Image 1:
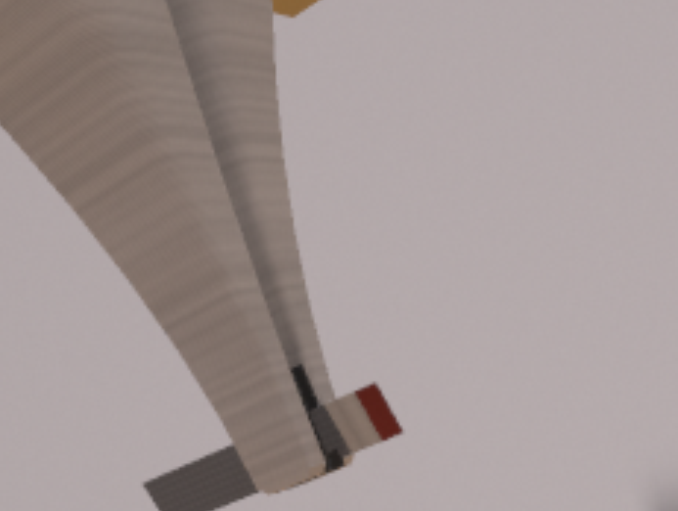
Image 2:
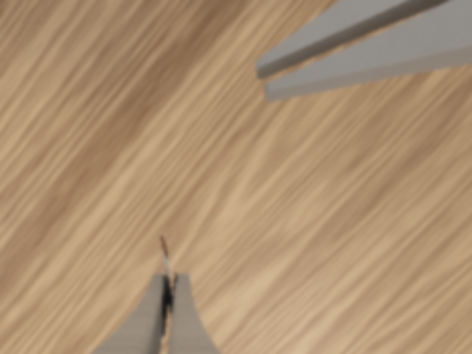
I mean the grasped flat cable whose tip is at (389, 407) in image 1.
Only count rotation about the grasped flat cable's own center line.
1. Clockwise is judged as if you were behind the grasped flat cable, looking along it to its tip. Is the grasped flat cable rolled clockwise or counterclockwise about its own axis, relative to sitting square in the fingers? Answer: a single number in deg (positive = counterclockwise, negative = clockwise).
-13
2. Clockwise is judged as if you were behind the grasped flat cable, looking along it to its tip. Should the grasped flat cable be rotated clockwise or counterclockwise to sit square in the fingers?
Counterclockwise
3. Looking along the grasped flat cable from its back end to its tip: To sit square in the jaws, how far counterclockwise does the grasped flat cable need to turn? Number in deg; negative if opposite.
13
